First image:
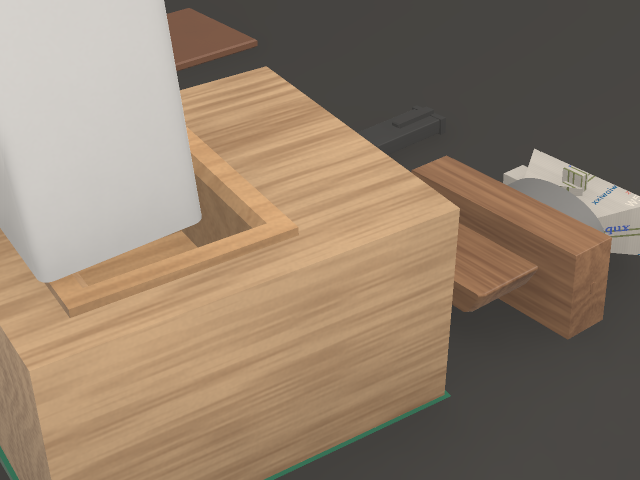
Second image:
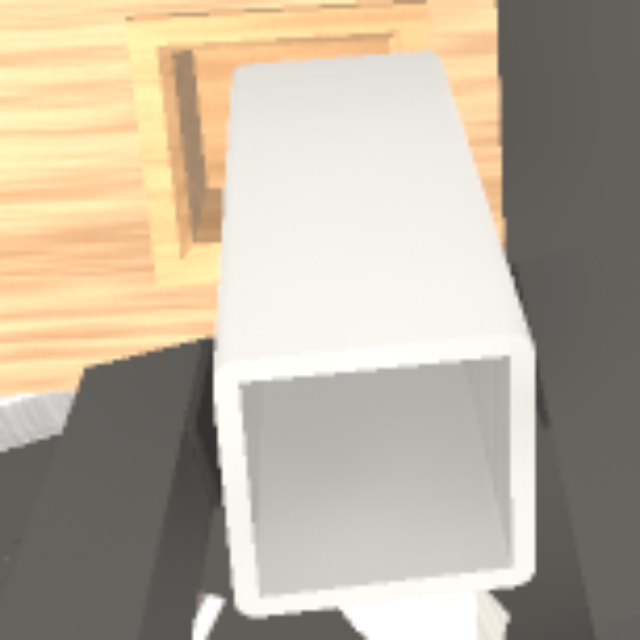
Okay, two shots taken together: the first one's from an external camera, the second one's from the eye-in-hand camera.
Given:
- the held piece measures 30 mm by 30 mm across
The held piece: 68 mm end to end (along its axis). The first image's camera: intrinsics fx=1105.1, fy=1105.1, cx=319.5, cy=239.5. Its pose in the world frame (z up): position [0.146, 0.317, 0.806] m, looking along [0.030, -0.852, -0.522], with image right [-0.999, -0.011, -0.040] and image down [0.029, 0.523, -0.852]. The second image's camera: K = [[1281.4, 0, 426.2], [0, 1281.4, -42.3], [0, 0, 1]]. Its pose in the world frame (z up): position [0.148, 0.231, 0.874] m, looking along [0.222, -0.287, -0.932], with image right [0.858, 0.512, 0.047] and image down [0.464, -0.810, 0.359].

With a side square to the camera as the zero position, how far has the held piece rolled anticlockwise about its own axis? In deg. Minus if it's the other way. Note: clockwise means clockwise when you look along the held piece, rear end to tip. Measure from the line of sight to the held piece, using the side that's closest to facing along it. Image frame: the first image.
15
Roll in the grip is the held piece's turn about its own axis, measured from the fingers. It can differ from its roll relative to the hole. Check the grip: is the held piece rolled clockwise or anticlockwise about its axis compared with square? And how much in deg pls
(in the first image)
clockwise, 12°
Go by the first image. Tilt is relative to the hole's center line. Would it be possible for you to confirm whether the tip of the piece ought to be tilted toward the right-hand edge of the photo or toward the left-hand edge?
It ought to be tilted toward the left-hand edge.
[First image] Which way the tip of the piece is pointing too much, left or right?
It points too much to the right.
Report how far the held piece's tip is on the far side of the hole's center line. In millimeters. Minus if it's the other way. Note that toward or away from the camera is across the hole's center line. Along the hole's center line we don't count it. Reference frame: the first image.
-2.6
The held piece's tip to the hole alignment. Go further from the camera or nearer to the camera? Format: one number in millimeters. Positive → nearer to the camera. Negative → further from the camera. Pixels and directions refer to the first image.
-2.6
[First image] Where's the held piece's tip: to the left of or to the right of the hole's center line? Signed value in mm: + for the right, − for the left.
-7.6
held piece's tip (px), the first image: [92, 212]
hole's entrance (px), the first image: [135, 207]
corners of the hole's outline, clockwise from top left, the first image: [21, 193], [174, 147], [253, 221], [88, 279]
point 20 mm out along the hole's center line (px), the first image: [123, 108]
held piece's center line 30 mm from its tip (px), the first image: [54, 58]
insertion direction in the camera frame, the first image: [0.00, 0.82, 0.57]
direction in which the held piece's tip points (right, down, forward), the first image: [0.08, 0.81, 0.58]
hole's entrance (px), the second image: [288, 149]
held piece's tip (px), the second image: [342, 152]
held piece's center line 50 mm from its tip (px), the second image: [367, 364]
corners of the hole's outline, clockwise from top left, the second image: [170, 56], [388, 43], [399, 237], [191, 250]
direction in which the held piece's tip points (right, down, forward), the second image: [-0.12, -0.32, 0.94]
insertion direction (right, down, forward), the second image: [-0.04, -0.29, 0.96]
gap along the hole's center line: 1.7 mm
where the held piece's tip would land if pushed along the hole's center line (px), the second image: [342, 147]
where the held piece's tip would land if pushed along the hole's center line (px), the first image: [93, 220]
